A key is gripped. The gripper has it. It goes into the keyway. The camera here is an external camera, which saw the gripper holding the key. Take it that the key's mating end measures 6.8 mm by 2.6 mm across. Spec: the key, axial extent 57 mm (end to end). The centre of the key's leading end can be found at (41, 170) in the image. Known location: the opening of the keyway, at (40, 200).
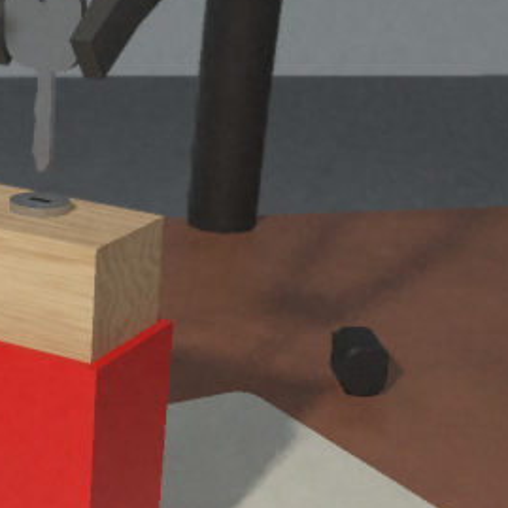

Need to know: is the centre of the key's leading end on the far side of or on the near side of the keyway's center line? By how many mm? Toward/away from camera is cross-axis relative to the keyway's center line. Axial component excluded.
Hard to tell from this view: probably between 6.0 mm to the near side and 4.0 mm to the far side. A closer look or another angle would help.
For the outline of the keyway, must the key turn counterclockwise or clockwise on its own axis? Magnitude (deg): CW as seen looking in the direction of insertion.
Can't tell exactly from this view: probably between 19° clockwise and 22° counterclockwise. I'd look again from closer, or from another side.
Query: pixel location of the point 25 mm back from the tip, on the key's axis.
(43, 88)
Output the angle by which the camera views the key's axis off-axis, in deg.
76
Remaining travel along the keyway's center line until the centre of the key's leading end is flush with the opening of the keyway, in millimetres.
9.4 mm
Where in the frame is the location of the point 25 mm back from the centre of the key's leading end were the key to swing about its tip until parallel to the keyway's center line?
(43, 88)
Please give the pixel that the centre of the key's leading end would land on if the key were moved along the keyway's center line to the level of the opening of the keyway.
(40, 199)
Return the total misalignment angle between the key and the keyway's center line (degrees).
0
